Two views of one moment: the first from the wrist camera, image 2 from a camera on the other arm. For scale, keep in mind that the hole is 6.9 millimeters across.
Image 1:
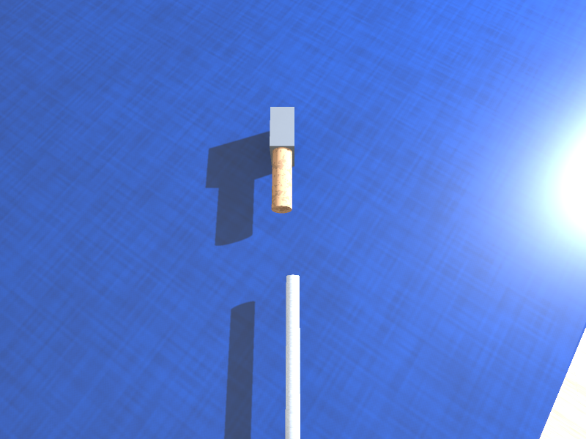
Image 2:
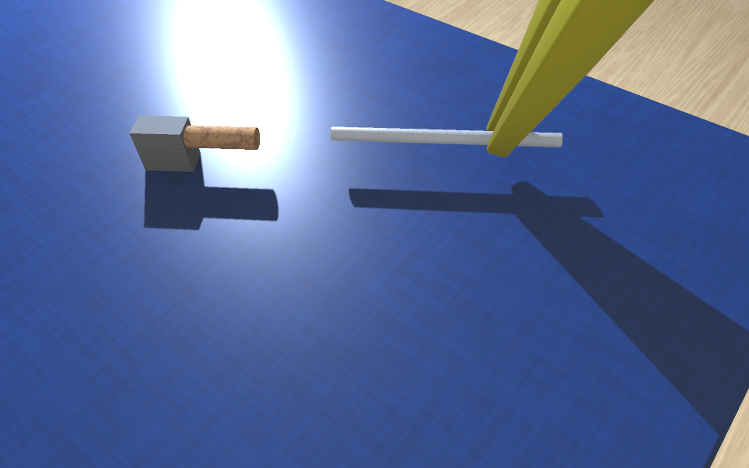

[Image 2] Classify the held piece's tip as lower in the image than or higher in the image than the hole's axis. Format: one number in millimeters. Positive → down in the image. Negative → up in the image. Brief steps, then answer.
Tip at (331, 133), hole at (257, 138)
Gap along the axis ≈ 35.5 mm
Pushed straight in, it lands at (259, 131)
Its miss has a component of 7.4 px up in the image
Scale that way ≈ 2.1 px/mm
Offset = 7.4 / 2.1 = 3.5 mm
So: -3.5
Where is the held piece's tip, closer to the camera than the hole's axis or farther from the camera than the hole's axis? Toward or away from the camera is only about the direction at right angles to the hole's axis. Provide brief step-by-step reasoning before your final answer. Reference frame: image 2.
Image 2: tip at (331, 133), hole at (257, 138)
Image 1: tip at (292, 276), hole at (281, 209)
Let g be the gap along the axis, d the offset away from image 2's camera, and s the offset downward in image 2
s ≈ -3.5 mm
In image 2 it looks 35.3 mm out along the axis: 0.96 g + 0.29 d = 35.3
In image 1 it looks 5.9 mm across the axis (right is positive): 0.78 d - 0.62 s = 5.9
Solving: g = 35.3 mm, d = 4.8 mm
So: Farther
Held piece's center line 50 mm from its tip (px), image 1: (292, 384)
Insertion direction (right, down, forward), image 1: [0.00, -0.94, 0.35]
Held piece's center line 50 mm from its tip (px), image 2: (436, 136)
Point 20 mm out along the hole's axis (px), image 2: (297, 139)
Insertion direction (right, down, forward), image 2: [-0.99, -0.05, 0.10]
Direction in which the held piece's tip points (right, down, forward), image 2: [-0.99, -0.05, 0.10]
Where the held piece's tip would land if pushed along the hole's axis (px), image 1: (292, 209)
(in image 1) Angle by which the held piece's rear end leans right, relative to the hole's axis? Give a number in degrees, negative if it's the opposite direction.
0
